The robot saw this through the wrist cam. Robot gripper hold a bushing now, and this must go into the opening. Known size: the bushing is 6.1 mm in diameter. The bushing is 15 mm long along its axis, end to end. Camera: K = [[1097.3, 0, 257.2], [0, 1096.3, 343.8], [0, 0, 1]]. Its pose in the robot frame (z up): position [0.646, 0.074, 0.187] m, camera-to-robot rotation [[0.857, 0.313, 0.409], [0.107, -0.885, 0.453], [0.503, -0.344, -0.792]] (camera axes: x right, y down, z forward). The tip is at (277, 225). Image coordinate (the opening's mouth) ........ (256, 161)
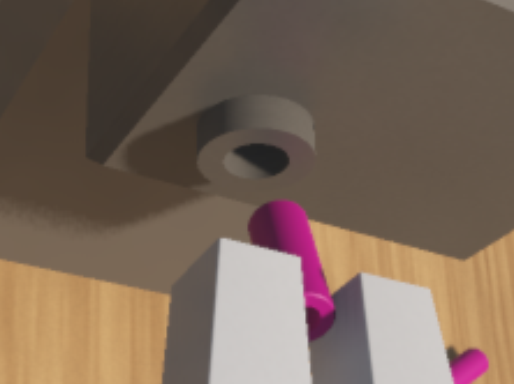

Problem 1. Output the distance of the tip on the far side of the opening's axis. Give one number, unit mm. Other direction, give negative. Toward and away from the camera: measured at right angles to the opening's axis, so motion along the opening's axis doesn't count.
6.1
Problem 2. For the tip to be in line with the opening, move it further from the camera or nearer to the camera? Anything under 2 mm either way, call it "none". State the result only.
nearer
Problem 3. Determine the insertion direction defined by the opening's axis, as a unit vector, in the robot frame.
[-0.16, 0.99, 0.00]
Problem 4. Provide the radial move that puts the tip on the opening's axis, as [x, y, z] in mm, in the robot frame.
[-4.7, -0.8, 4.2]
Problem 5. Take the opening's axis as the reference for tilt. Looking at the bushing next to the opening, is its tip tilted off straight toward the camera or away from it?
Its tip is tilted off away from the camera.
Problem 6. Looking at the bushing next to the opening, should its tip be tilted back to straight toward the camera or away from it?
Its tip should be tilted back toward the camera.
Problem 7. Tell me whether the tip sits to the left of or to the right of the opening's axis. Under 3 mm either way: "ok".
ok
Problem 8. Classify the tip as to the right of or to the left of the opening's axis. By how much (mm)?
1.9 mm right
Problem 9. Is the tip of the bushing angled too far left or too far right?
Too far left
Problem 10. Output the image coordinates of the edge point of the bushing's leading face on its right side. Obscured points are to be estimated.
(307, 221)
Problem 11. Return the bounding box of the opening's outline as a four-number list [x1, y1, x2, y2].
[223, 143, 289, 178]
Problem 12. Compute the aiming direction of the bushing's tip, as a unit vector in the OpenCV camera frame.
[-0.14, -0.66, 0.73]
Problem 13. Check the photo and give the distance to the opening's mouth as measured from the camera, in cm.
10.8 cm
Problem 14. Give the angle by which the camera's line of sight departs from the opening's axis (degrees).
58
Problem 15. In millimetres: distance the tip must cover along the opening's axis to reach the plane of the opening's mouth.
3.7 mm
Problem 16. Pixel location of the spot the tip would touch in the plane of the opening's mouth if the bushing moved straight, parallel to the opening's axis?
(276, 192)
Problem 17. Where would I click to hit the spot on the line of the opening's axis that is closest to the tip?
(257, 195)
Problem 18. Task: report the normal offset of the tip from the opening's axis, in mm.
6.3
